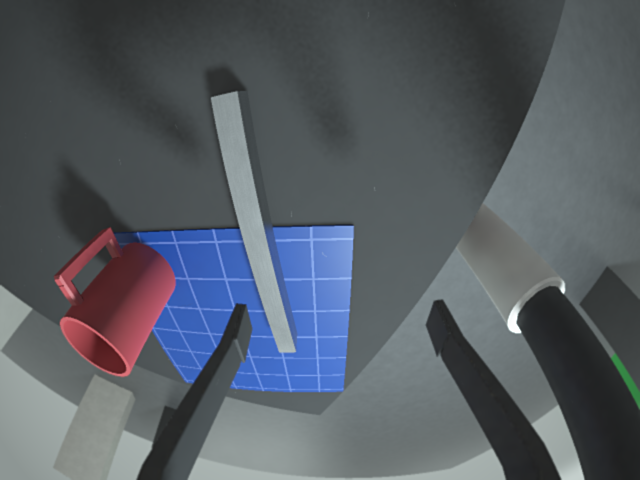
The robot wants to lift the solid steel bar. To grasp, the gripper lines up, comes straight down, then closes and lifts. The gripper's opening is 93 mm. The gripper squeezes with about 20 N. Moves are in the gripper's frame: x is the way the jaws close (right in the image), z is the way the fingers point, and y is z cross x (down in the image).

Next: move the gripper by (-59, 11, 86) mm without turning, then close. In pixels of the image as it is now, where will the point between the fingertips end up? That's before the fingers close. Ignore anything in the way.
(258, 245)

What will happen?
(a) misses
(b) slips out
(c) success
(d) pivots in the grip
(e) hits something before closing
c
